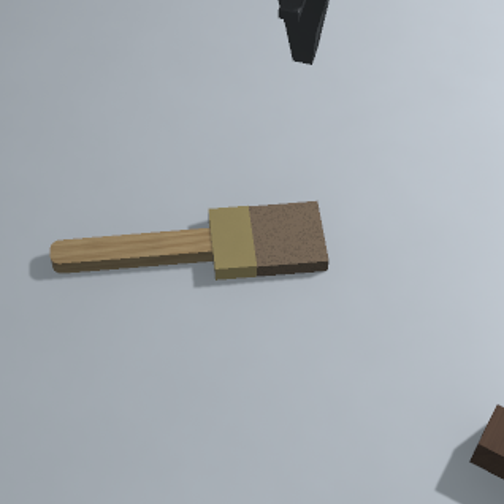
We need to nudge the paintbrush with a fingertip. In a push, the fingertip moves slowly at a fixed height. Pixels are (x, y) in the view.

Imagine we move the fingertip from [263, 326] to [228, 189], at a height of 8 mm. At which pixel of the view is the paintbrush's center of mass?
[213, 244]

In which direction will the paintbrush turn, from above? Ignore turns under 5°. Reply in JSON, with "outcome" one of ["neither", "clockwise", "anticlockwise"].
{"outcome": "anticlockwise"}
